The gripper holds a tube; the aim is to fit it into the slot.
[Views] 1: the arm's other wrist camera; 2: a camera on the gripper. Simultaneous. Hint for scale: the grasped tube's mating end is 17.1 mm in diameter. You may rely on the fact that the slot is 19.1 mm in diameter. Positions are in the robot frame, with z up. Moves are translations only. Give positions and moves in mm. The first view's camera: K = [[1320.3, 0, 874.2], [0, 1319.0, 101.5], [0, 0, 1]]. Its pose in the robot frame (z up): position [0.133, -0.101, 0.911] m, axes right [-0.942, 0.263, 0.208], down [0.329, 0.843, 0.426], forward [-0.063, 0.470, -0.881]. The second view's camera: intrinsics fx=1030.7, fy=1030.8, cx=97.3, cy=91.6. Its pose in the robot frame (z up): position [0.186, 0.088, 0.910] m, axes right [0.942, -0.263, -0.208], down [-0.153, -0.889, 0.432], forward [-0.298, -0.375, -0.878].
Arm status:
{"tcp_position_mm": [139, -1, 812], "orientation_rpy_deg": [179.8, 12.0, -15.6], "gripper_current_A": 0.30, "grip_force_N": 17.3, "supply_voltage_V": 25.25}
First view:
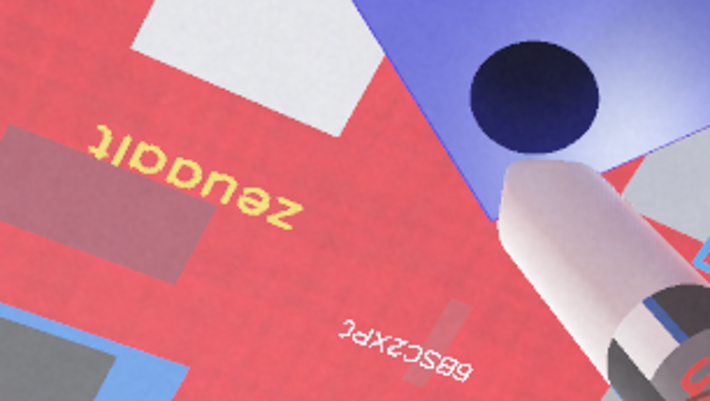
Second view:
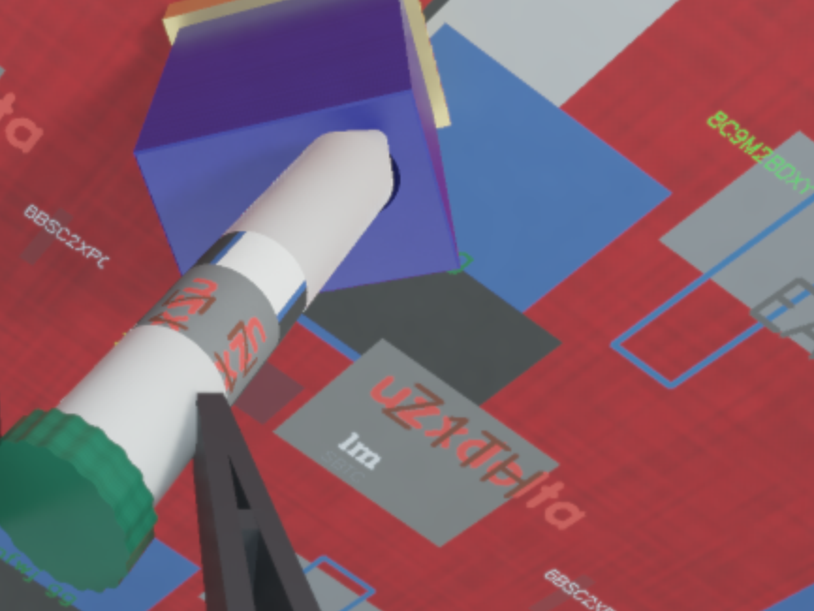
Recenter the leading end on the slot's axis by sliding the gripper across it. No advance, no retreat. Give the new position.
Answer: [133, -11, 812]
